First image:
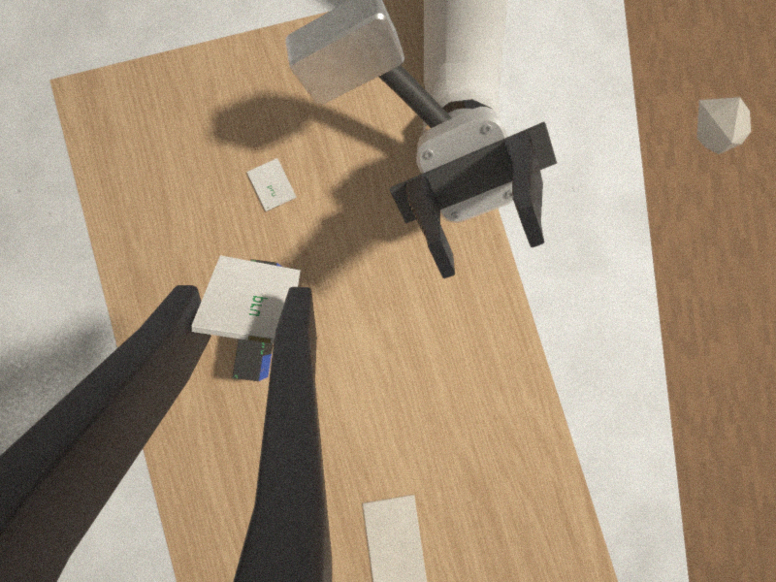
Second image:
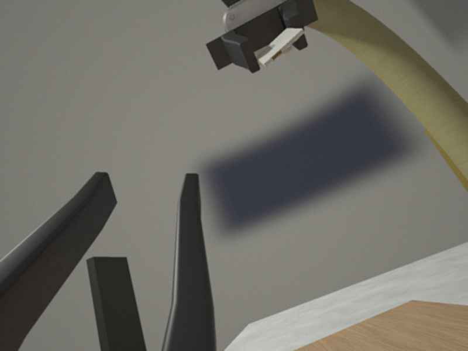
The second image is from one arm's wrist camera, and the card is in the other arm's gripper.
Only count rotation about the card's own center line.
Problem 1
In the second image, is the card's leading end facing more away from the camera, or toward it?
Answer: toward
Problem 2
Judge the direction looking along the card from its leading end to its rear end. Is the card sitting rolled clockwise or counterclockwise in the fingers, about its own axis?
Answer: counterclockwise
